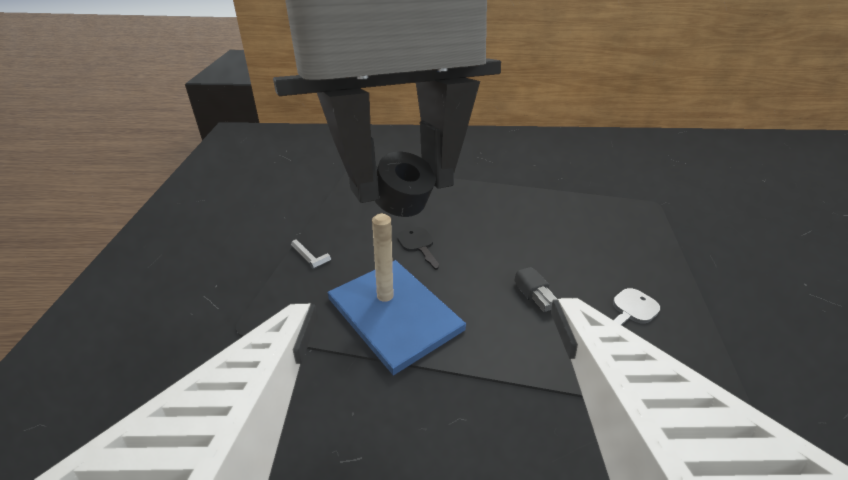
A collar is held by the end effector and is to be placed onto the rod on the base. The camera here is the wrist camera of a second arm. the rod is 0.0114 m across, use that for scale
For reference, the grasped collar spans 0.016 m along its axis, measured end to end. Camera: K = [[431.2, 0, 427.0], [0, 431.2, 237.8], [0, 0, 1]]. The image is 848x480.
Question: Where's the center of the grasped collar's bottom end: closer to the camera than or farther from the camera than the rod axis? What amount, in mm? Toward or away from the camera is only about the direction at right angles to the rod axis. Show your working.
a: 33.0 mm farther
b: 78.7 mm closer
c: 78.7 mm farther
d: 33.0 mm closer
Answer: Lower end at [399, 195], rod at [381, 217]
Gap along the axis ≈ 35.1 mm
Pushed straight on, it lands at [400, 251]
Its miss has a component of 34.3 px closer to the camera
Scale that way ≈ 1.04 px/mm
Offset = 34.3 / 1.04 = 33.0 mm
So: d
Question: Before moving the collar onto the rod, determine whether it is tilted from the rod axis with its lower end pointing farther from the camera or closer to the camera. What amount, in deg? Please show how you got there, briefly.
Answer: Lower end at [399, 195]
10 mm back along its center line: [404, 181]
If it were straight, that would be at [398, 177]
The difference has a component of 2.8 px closer to the camera
At about 1.04 px/mm, that's 2.8 / 1.04 = 2.7 mm
Its tail end leans asin(2.7 / 10) = 16° that way, so its lower end points farther from the camera
So: 16° farther
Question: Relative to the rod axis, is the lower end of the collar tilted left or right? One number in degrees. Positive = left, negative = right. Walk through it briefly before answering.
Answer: Lower end at [399, 195]
10 mm back along its center line: [404, 181]
If it were straight, that would be at [398, 177]
The difference has a component of 5.1 px right
At about 2.1 px/mm, that's 5.1 / 2.1 = 2.4 mm
Its tail end leans asin(2.4 / 10) = 14° that way, so its lower end points left
So: +14
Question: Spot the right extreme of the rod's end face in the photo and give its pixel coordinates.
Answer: [387, 216]
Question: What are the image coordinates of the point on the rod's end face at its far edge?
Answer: [381, 213]
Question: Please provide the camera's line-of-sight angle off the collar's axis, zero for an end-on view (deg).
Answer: 45
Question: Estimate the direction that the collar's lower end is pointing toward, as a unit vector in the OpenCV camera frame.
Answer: [-0.29, 0.59, 0.75]
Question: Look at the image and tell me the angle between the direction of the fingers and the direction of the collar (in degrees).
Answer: 31
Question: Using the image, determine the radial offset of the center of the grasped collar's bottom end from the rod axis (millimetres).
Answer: 34.5
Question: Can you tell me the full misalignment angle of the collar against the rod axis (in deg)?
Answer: 21
